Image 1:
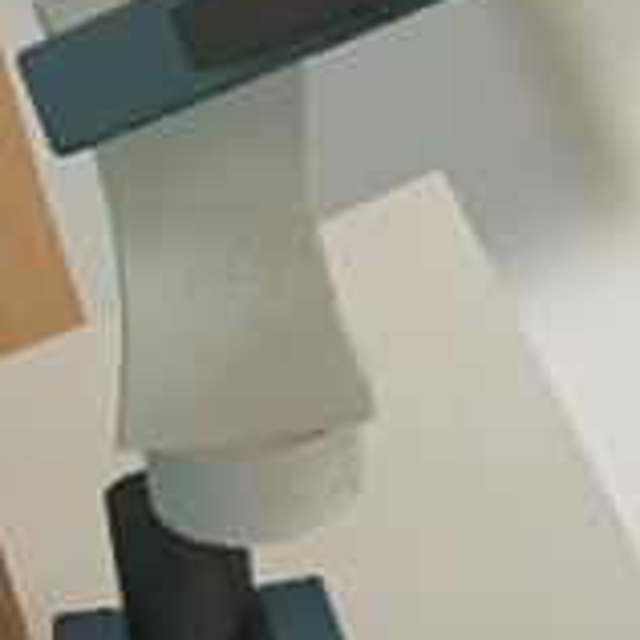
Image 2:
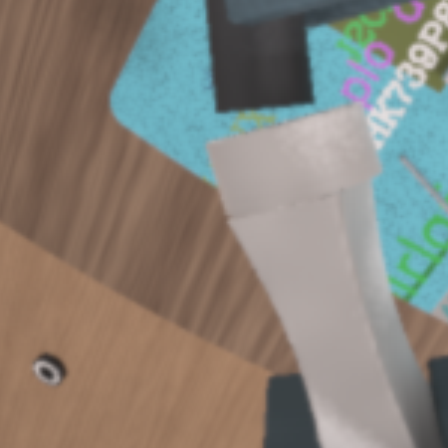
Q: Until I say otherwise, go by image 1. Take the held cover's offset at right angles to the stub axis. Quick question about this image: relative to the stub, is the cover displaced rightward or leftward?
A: It's displaced rightward.

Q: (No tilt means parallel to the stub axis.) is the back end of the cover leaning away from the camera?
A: no

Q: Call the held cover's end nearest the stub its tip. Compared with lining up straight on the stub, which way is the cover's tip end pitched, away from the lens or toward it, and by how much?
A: Away from the lens, 9°

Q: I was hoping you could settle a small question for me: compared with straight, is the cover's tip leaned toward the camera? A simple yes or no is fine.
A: No

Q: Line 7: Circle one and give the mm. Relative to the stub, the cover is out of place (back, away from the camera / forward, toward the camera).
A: Forward, toward the camera, 6.6 mm

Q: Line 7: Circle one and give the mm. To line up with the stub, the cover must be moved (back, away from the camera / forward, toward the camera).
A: Back, away from the camera, 6.6 mm

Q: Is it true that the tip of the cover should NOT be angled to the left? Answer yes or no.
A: no

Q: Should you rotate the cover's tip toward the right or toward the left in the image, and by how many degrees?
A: Toward the left, 2°

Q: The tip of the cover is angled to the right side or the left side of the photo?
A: It is angled to the right side.
